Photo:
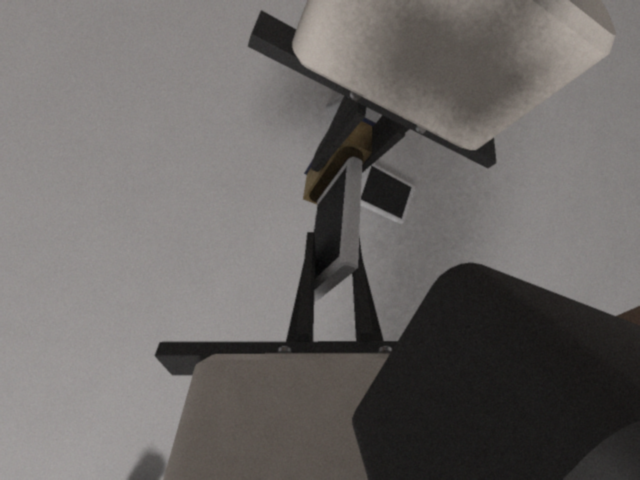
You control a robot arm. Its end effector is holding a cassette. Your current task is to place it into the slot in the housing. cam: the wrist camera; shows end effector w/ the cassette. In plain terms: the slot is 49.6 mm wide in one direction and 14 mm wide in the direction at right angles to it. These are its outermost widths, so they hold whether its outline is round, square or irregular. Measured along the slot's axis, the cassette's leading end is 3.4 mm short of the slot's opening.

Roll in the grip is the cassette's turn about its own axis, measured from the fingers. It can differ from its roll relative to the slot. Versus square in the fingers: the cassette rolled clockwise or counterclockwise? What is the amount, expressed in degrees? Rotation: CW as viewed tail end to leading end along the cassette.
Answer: clockwise, 28°
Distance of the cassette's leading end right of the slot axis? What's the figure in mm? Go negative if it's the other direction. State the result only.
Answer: 2.6
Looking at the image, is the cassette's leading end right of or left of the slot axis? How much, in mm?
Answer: right, 2.6 mm
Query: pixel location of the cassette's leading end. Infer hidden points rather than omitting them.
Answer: (338, 183)
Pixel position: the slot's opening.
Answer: (334, 178)
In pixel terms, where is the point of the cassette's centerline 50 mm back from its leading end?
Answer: (330, 257)
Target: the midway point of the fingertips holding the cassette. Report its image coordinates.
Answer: (332, 238)
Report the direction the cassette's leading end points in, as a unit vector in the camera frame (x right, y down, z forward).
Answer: [0.10, -0.82, 0.57]
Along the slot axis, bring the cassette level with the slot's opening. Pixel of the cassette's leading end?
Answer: (338, 178)
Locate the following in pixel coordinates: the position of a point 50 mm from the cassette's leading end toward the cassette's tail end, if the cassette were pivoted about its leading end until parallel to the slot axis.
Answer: (331, 258)
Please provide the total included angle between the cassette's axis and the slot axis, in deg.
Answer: 0°
